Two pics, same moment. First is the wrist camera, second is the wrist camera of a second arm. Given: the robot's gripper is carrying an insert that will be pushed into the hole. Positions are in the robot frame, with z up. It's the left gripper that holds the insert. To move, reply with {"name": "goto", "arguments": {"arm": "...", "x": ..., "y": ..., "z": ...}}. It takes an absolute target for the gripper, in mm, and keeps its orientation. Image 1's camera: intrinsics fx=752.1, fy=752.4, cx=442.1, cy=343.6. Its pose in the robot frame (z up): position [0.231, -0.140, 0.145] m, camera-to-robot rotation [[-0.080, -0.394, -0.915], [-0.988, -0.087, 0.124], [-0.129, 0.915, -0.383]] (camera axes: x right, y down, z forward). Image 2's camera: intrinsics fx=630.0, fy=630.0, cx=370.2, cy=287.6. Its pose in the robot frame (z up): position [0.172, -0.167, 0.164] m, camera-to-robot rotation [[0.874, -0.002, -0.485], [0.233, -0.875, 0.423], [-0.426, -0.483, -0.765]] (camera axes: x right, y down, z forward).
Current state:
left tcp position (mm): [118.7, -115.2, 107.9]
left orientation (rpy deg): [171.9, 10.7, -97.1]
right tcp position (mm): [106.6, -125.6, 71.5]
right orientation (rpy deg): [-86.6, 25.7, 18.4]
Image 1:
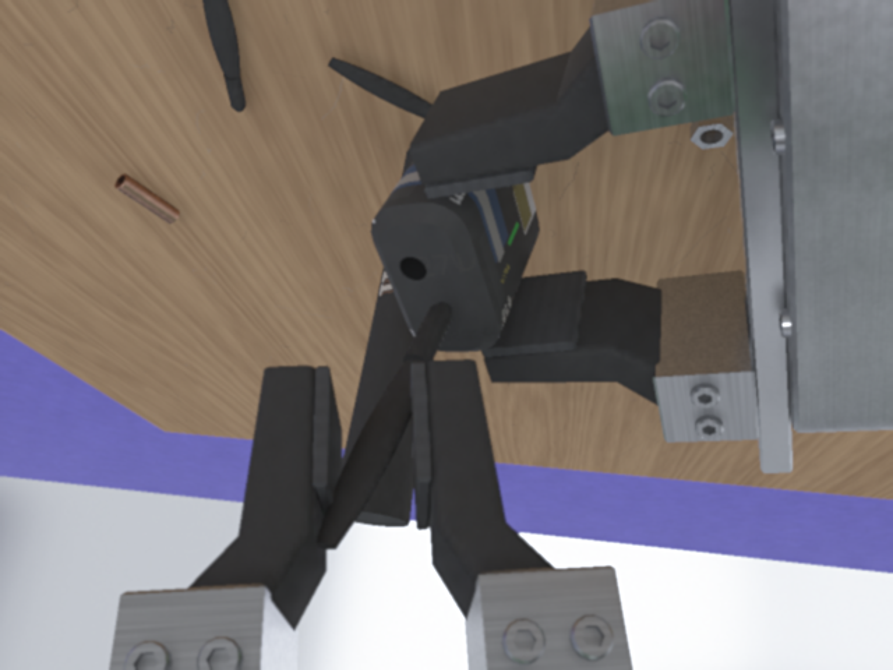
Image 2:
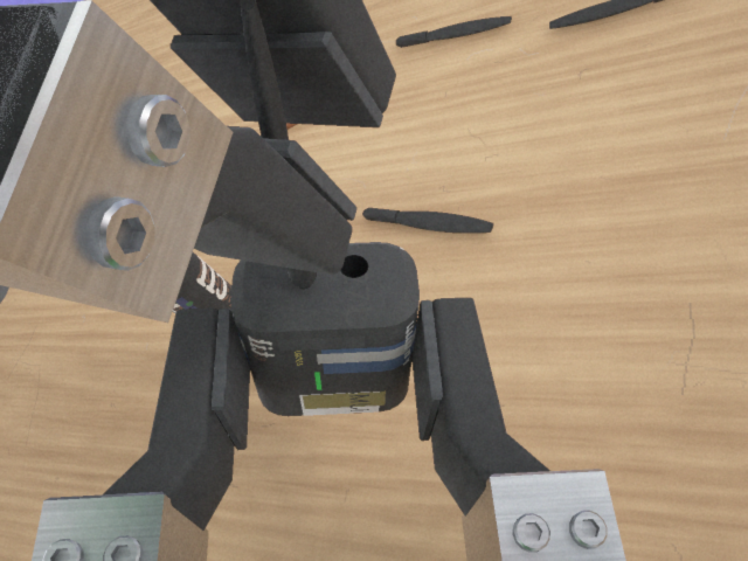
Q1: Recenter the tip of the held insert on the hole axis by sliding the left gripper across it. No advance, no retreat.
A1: {"name": "goto", "arguments": {"arm": "left", "x": 125.0, "y": -109.6, "z": 104.1}}
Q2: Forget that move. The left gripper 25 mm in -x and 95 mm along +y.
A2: {"name": "goto", "arguments": {"arm": "left", "x": 93.7, "y": -20.2, "z": 107.9}}
